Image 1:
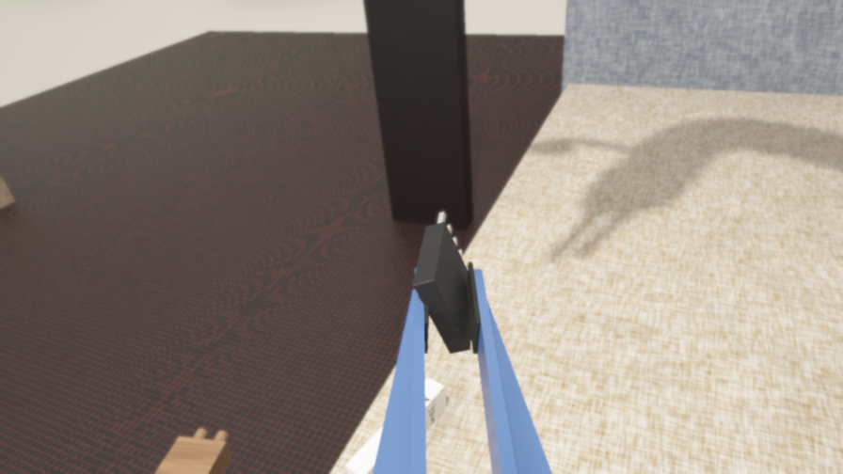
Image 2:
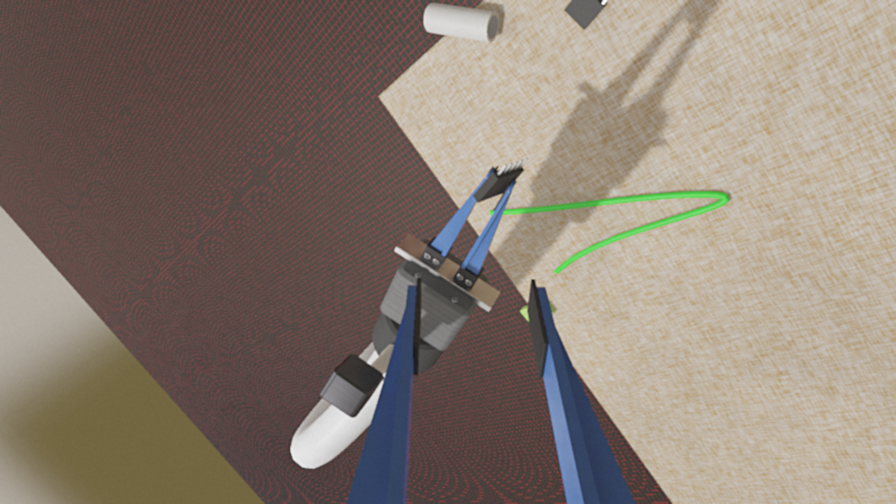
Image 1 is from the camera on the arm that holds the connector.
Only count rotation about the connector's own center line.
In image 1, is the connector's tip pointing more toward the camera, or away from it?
Away

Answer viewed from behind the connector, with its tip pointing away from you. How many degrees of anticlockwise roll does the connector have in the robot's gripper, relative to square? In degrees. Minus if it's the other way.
24

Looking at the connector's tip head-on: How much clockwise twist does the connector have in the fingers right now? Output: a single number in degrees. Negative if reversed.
24
